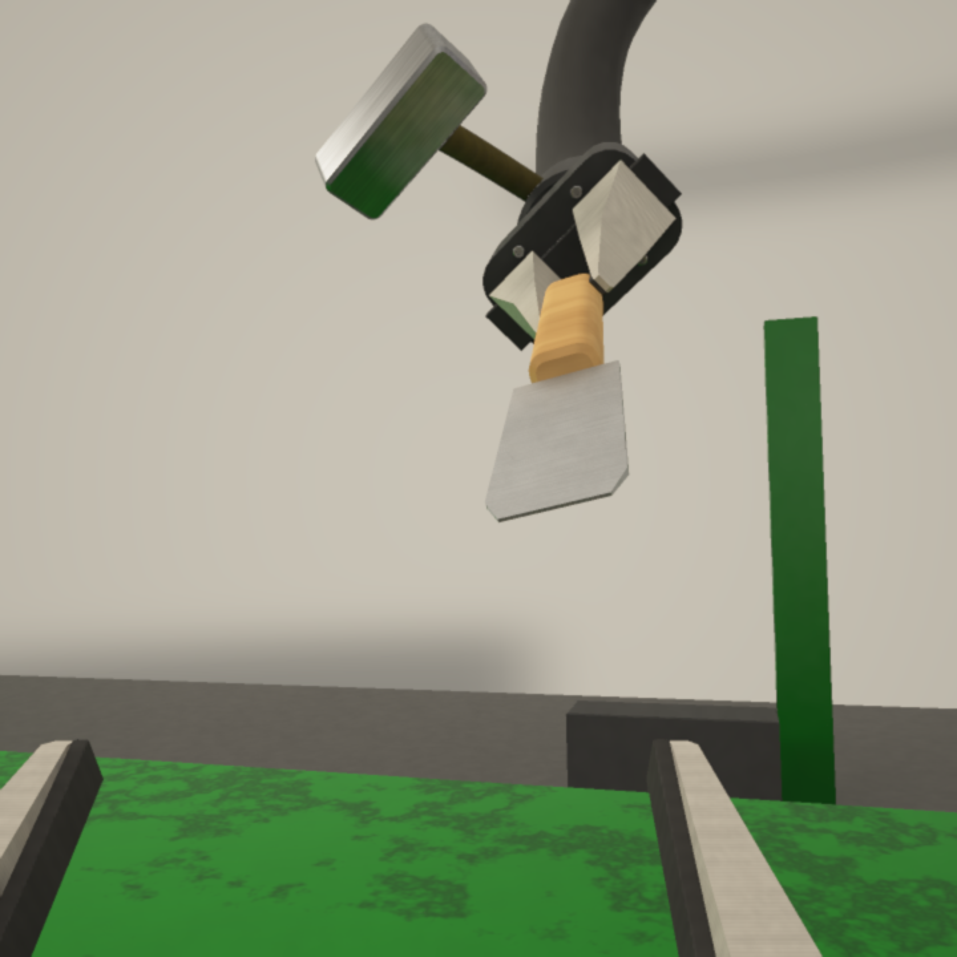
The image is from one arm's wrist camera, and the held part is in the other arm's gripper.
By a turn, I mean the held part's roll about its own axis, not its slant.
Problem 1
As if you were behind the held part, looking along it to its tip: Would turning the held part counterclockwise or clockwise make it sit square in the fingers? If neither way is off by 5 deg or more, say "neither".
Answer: clockwise
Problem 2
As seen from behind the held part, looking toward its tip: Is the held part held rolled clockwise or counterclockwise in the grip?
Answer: counterclockwise
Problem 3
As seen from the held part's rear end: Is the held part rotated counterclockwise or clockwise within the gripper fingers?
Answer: counterclockwise
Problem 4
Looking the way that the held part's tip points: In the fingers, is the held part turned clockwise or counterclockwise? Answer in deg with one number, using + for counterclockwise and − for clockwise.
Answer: +29
